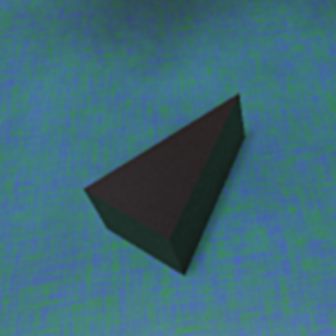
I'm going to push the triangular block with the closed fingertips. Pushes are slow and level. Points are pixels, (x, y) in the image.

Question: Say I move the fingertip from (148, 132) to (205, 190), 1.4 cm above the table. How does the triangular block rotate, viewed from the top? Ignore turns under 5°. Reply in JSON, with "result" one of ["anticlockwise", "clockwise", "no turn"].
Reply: {"result": "clockwise"}
